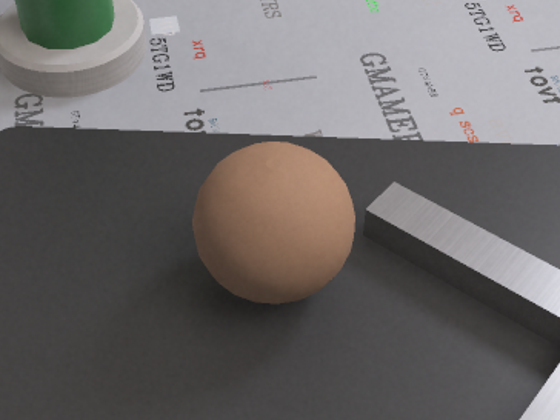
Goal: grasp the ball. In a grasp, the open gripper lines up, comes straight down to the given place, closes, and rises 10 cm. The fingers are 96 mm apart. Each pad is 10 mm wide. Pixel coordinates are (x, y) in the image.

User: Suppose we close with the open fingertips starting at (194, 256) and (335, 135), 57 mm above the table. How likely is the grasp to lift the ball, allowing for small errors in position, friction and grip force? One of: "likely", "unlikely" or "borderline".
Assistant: borderline
